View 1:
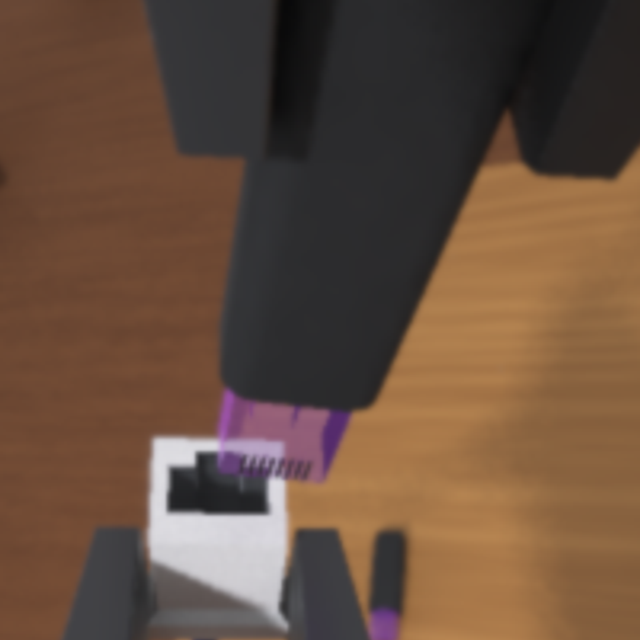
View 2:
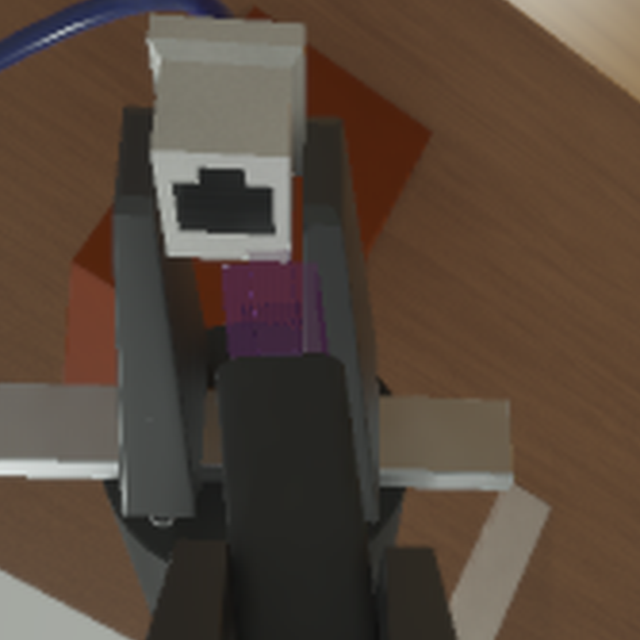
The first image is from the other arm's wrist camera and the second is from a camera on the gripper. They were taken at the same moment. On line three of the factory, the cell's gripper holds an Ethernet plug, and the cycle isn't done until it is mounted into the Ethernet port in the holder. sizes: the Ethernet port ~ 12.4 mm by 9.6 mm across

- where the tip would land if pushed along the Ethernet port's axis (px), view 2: (272, 226)

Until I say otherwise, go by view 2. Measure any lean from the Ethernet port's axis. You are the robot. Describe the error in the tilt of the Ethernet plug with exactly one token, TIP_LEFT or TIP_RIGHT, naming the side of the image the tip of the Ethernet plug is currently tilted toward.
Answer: TIP_LEFT

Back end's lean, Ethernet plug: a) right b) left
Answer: a

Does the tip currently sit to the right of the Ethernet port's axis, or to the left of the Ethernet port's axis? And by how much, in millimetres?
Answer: right, 6.0 mm

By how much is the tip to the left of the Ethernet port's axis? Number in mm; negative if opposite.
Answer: -6.0
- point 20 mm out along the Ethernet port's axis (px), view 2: (216, 333)
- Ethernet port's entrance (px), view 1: (218, 489)
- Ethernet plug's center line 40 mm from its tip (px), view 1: (375, 98)
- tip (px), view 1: (271, 454)
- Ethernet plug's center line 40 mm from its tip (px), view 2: (300, 573)
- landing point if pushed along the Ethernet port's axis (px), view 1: (266, 505)

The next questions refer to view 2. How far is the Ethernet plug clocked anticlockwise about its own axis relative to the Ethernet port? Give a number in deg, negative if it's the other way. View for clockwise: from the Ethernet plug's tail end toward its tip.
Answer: -1
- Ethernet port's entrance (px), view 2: (224, 209)

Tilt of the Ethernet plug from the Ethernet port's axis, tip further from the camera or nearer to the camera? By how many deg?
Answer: nearer, 4°

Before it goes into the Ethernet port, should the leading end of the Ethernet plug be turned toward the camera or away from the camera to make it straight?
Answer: away

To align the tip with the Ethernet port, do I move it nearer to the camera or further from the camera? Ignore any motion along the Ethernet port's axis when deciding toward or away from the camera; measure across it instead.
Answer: nearer
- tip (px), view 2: (270, 281)
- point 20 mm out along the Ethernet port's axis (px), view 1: (218, 366)
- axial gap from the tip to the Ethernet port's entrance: 9.4 mm

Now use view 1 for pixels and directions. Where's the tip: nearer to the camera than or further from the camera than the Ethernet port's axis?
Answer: nearer

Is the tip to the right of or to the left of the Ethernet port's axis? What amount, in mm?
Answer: right, 5.9 mm

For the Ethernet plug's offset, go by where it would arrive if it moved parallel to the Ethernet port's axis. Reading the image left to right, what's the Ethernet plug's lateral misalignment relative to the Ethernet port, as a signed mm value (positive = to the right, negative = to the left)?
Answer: +5.9 mm
